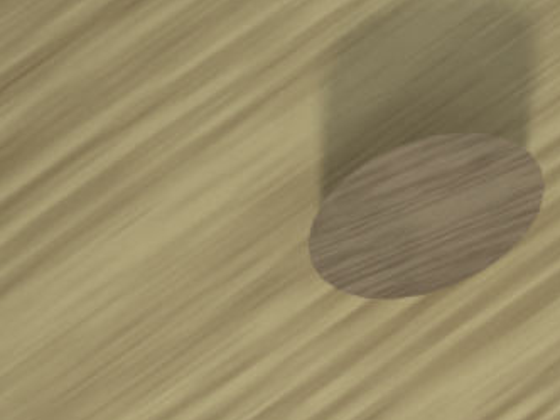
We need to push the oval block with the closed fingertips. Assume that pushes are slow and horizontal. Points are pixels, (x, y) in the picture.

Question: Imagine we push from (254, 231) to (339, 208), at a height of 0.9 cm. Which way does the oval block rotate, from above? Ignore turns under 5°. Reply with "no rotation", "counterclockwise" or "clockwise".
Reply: no rotation
